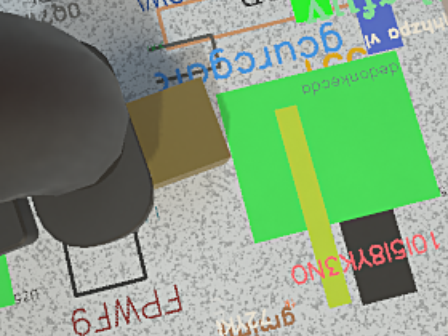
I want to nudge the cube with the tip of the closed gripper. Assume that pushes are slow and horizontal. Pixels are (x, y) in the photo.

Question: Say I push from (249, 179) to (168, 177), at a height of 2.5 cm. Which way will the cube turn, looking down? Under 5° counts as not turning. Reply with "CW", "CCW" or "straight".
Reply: CW
